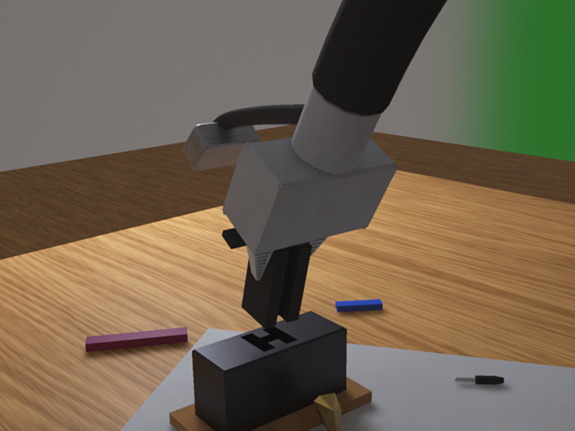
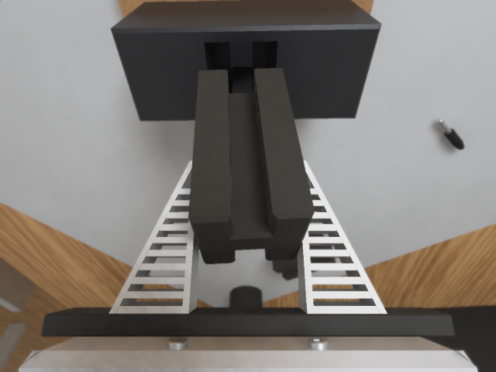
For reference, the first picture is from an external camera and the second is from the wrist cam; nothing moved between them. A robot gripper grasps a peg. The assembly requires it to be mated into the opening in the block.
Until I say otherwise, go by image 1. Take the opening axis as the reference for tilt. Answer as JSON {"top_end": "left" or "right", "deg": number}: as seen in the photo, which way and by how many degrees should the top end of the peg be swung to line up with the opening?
{"top_end": "left", "deg": 9}

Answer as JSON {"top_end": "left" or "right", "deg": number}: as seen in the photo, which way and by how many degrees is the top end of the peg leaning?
{"top_end": "right", "deg": 9}

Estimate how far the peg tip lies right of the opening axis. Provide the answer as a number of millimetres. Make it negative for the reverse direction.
+0.9

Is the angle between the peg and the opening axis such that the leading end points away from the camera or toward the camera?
away

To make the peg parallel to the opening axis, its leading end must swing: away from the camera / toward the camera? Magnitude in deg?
7° toward

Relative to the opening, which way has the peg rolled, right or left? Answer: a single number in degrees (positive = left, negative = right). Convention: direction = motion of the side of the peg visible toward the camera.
+1

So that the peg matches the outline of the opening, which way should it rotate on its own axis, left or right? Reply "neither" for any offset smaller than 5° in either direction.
neither

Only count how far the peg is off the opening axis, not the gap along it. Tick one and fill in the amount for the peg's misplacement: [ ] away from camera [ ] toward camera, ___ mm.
Toward camera, 1.4 mm

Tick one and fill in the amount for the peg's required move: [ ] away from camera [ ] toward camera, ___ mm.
Away from camera, 1.4 mm

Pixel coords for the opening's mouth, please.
[268, 338]

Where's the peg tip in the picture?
[269, 314]

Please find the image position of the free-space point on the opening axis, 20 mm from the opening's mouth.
[268, 315]

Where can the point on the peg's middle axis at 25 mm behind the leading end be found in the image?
[274, 286]

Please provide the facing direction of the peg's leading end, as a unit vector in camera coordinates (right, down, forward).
[-0.15, 0.91, 0.40]

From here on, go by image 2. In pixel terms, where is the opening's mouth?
[241, 78]

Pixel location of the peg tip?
[241, 101]

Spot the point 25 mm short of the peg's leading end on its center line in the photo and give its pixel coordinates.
[244, 143]

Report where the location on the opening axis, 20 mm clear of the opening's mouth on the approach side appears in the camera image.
[241, 97]

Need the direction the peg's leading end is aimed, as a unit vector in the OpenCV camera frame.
[-0.06, -0.82, 0.58]

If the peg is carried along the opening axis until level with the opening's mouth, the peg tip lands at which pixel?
[242, 81]

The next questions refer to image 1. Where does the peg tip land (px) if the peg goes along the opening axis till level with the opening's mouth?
[270, 339]
